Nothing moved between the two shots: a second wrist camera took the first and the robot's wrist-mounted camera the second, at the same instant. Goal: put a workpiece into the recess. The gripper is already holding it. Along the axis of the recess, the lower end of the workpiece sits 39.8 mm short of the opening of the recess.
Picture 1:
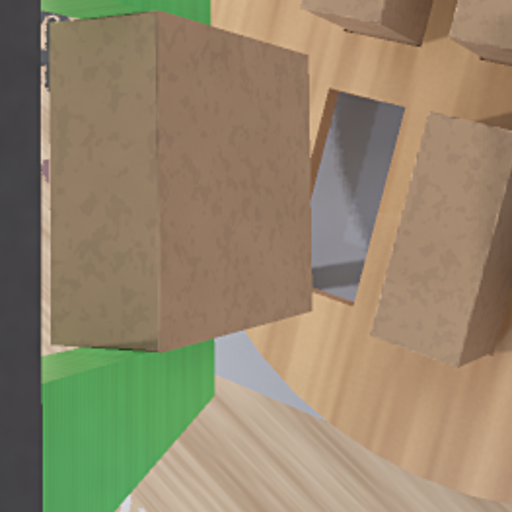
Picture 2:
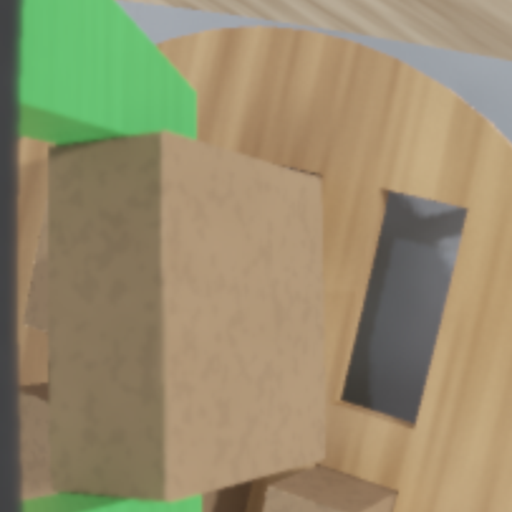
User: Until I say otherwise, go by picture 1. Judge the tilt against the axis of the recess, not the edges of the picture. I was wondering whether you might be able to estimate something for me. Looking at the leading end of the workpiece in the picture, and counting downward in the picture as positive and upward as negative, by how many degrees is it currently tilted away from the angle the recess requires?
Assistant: -2°

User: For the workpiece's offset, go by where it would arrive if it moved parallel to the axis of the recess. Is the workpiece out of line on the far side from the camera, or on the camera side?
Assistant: On the camera side, 4.7 mm.

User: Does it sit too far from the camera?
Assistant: No.

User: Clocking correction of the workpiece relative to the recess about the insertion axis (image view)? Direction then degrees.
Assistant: CW 16 deg

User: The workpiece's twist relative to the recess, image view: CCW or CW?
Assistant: CCW

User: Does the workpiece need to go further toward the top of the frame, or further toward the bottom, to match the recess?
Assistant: Further toward the bottom

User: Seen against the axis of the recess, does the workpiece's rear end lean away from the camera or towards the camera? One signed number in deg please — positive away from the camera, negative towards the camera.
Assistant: -1

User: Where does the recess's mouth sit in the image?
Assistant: (340, 195)

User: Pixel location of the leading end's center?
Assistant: (265, 183)

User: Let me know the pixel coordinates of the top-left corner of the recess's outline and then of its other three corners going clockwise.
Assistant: (329, 87), (405, 106), (353, 306), (279, 280)

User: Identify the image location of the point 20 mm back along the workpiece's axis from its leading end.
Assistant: (196, 182)

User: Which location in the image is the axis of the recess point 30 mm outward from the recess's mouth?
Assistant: (267, 190)

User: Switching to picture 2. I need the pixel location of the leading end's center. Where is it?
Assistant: (274, 319)

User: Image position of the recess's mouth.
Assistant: (397, 308)

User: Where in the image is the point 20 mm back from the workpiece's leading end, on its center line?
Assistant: (201, 318)

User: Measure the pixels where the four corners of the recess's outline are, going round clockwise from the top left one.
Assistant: (380, 187), (468, 208), (414, 429), (330, 403)

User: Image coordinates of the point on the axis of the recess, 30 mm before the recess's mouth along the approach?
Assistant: (331, 312)

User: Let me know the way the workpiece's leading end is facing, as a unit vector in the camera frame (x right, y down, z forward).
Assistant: [0.44, 0.03, 0.90]

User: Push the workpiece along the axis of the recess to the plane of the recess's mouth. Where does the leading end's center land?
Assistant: (372, 312)

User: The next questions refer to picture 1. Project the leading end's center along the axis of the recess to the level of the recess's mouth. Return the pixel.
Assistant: (363, 192)

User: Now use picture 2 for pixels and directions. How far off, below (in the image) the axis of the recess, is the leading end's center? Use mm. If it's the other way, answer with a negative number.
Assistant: +0.4

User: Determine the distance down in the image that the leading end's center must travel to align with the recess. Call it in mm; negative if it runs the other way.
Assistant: -0.4
